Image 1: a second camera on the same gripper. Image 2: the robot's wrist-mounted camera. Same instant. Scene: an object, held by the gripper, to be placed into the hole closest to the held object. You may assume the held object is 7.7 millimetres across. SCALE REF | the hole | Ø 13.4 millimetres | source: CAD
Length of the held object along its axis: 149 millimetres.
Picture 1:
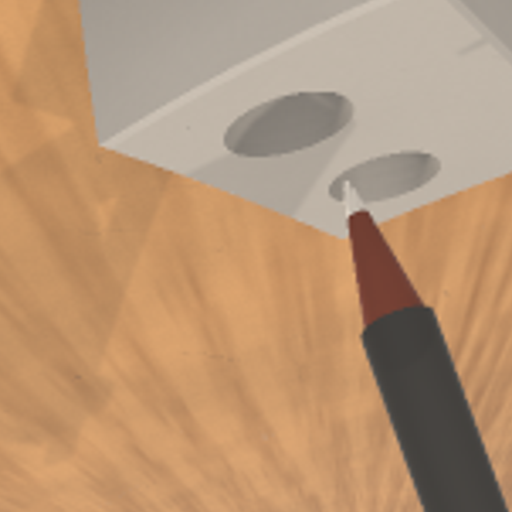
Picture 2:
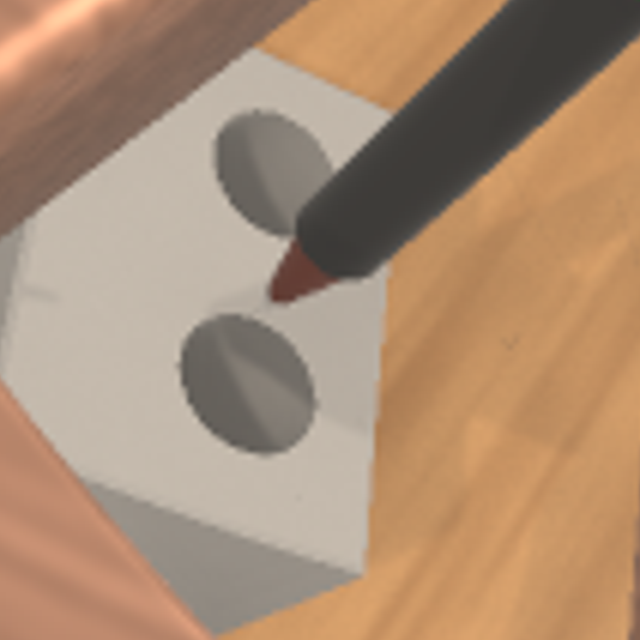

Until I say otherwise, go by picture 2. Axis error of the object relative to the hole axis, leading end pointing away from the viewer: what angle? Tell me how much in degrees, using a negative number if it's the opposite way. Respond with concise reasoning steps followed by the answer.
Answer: Leading end at (261, 309)
50 mm back along its center line: (513, 74)
If it were straight, that would be at (592, 86)
The difference has a component of 52.7 px toward the viewer
At about 9.83 px/mm, that's 52.7 / 9.83 = 5.4 mm
Its rear end leans asin(5.4 / 50) = 6° that way, so its leading end points away from the viewer
So: 6
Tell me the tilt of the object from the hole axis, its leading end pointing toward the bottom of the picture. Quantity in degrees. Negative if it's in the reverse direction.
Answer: 4
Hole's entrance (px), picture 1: (289, 125)
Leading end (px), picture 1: (345, 182)
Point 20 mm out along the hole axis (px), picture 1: (323, 286)
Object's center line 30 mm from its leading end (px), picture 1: (433, 422)
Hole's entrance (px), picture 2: (248, 384)
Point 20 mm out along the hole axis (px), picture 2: (358, 316)
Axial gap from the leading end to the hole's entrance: 7.9 mm
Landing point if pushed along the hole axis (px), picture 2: (220, 336)
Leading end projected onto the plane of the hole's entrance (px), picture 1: (333, 121)
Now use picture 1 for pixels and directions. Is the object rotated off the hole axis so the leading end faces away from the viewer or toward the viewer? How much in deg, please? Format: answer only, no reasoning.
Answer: Away, 5°
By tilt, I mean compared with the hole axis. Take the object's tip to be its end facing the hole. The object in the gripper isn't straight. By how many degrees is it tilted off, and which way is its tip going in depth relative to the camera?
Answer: 5°, tip away from the camera
